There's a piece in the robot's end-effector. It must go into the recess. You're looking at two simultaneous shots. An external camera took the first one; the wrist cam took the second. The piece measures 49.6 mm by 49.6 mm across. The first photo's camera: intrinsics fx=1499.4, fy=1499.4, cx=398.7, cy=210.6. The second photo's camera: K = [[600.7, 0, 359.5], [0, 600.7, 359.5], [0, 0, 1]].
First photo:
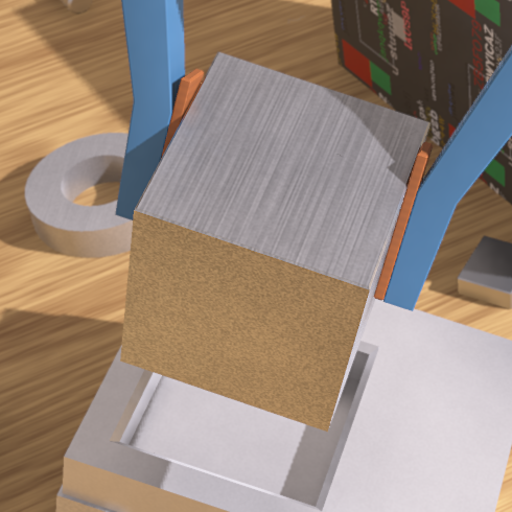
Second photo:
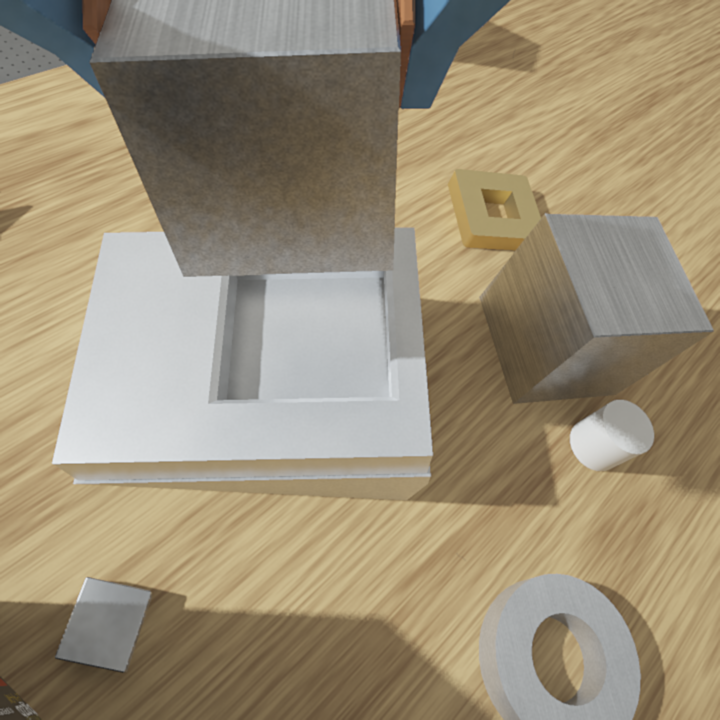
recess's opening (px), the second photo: (305, 320)
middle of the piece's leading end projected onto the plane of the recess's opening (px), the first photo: (238, 420)

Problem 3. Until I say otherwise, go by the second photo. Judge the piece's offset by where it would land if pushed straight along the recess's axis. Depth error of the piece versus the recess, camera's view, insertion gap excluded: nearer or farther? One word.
farther
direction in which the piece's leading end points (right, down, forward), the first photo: [-0.19, 0.63, 0.75]
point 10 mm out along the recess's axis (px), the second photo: (302, 302)

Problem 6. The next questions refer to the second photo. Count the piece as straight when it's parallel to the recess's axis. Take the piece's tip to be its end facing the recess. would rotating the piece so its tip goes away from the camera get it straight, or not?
yes

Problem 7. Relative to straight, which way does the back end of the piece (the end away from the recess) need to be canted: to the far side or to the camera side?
Camera side
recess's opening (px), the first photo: (250, 391)
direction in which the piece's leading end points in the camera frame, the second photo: [0.03, 0.52, 0.86]
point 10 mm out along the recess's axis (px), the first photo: (255, 368)
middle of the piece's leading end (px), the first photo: (258, 314)
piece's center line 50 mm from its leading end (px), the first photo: (286, 177)

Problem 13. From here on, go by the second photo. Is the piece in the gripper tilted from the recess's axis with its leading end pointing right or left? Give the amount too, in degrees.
right, 1°
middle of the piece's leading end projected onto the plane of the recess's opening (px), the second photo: (306, 293)

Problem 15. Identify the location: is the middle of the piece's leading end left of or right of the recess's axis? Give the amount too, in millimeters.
right, 1.5 mm

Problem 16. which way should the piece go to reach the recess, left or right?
left
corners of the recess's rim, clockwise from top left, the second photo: (229, 255), (385, 252), (392, 394), (215, 397)
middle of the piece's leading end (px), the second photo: (292, 199)

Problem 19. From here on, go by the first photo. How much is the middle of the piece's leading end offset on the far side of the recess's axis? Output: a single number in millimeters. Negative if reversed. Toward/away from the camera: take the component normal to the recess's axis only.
-9.8

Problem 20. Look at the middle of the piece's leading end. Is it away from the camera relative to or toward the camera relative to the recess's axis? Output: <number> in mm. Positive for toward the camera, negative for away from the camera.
9.8
